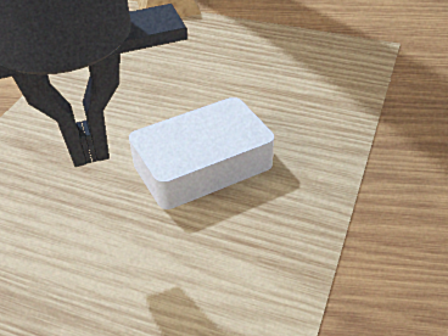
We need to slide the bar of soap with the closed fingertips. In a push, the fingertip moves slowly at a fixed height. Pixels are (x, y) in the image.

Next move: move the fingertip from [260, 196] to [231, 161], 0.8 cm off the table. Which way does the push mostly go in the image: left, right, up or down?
up

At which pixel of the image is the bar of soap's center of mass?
[201, 150]

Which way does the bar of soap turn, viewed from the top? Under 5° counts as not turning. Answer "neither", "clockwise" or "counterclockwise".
counterclockwise
